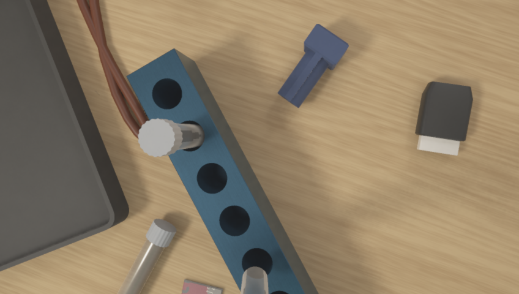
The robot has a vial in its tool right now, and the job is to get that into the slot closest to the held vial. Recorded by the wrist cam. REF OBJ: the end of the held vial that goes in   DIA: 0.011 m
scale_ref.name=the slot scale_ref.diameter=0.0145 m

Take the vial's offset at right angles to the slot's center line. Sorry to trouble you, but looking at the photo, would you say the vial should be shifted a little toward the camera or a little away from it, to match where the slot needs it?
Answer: toward

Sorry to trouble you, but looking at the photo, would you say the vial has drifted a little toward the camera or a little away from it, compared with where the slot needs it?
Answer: away

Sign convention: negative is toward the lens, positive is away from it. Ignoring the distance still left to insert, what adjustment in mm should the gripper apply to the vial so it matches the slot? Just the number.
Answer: -2.5

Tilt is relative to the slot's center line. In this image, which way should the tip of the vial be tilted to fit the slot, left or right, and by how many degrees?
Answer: Right, 6 degrees

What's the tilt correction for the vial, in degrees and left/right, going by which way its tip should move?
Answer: 6° right

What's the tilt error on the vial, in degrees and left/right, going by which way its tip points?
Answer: 6° left

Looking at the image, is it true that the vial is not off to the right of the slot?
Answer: No

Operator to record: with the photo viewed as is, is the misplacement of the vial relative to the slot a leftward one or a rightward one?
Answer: Rightward

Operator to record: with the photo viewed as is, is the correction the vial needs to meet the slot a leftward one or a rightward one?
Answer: Leftward
